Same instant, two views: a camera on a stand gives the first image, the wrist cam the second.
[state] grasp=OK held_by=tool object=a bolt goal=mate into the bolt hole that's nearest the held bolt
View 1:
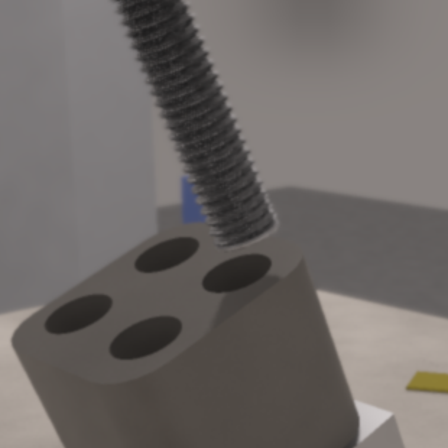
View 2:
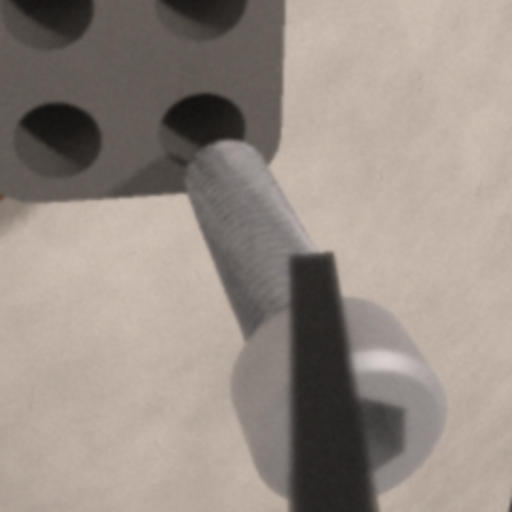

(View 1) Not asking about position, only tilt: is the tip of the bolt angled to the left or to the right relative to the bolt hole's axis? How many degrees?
2° right
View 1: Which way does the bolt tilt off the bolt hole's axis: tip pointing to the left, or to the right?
right
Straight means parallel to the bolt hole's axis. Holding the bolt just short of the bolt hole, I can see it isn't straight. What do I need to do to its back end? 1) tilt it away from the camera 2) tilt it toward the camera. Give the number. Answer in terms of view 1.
2
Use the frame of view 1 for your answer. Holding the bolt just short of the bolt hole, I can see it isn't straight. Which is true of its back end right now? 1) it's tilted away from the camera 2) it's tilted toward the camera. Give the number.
1
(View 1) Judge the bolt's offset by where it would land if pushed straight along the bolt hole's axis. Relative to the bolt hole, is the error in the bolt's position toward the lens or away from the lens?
Toward the lens
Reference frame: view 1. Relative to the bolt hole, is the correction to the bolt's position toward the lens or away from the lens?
Away from the lens
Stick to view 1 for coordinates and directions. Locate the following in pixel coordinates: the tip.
[248, 237]
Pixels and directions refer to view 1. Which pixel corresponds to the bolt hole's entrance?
[236, 273]
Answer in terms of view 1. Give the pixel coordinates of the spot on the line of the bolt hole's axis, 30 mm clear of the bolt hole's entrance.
[192, 156]
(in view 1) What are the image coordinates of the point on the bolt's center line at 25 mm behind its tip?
[205, 134]
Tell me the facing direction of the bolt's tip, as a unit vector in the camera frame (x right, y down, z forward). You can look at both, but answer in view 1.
[0.34, 0.85, 0.40]
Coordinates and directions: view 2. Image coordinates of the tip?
[225, 177]
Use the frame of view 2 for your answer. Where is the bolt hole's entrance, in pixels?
[202, 131]
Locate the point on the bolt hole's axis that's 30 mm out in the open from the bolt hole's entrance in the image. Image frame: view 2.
[226, 221]
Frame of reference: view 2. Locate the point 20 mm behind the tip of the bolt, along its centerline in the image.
[248, 224]
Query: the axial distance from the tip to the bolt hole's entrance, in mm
8.7
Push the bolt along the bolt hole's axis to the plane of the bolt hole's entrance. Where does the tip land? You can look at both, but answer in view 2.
[218, 153]
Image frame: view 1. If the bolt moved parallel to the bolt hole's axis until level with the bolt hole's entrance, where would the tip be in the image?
[260, 269]
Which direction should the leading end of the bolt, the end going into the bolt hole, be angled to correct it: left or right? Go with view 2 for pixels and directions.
right
